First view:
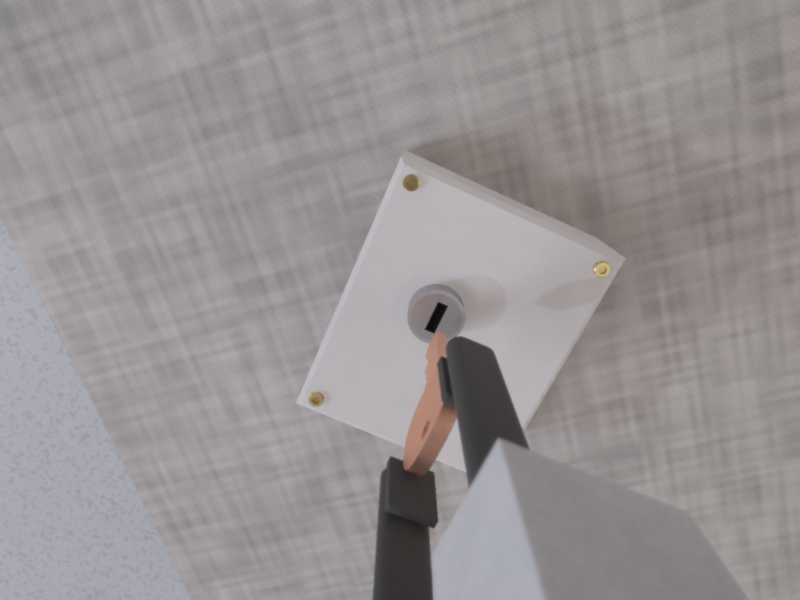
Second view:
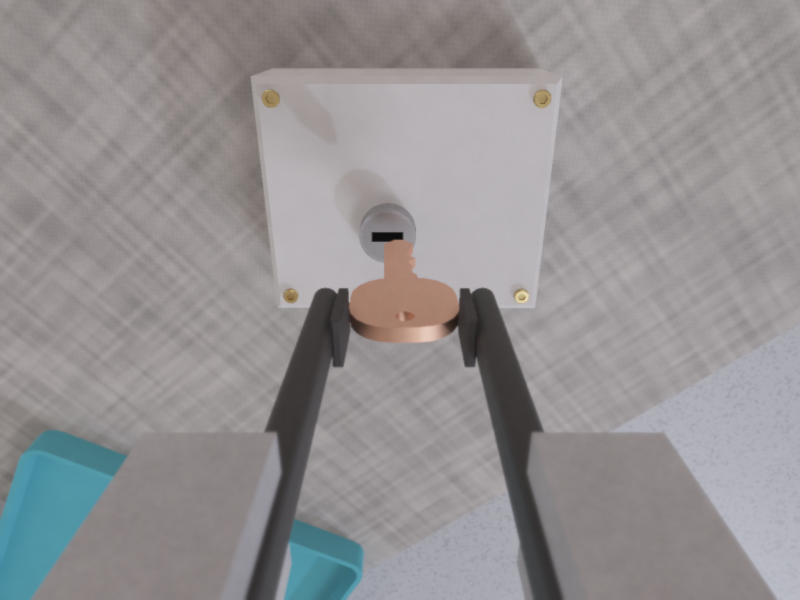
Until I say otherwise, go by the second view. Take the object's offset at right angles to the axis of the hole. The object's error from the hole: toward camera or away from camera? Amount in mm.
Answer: Toward camera, 1.5 mm.

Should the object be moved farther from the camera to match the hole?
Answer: Yes

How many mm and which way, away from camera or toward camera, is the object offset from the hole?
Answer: 1.5 mm toward the camera.

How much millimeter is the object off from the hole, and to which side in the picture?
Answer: 3.6 mm to the right

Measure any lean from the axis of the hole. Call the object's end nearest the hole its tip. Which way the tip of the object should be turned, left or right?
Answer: It should be turned to the right.

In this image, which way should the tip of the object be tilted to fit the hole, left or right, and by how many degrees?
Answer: Right, 2 degrees
